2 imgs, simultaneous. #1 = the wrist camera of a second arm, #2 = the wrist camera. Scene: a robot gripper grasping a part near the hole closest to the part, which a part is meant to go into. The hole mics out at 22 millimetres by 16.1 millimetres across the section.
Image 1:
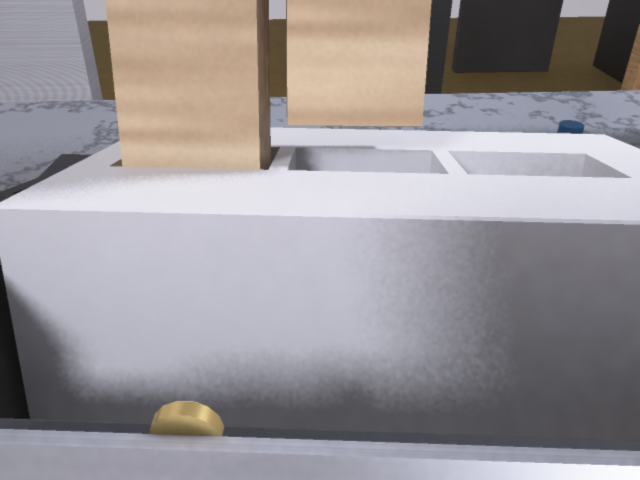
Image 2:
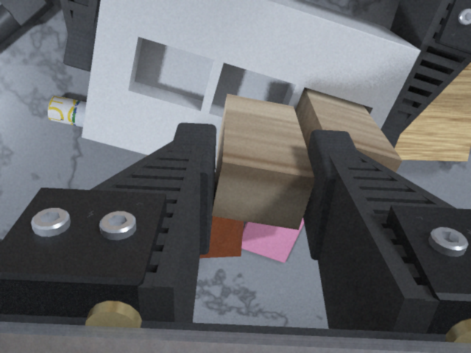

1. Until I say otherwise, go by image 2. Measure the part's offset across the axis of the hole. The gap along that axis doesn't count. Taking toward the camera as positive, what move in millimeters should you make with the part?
5.0 mm

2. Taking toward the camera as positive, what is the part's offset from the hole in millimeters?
-5.0 mm

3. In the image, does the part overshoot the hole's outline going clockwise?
No.

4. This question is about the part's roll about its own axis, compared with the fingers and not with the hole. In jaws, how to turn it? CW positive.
-8.2°
